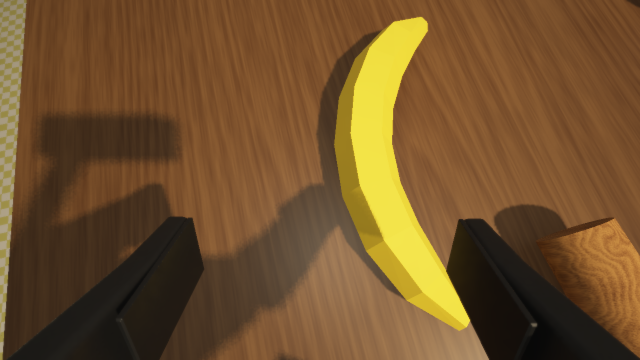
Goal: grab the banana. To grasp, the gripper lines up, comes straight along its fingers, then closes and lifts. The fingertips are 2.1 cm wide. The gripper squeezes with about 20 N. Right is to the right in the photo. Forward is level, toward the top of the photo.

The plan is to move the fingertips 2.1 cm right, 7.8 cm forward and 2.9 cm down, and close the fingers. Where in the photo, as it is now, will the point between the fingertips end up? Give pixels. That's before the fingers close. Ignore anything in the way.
(366, 86)

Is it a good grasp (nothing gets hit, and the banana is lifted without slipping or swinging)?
No.
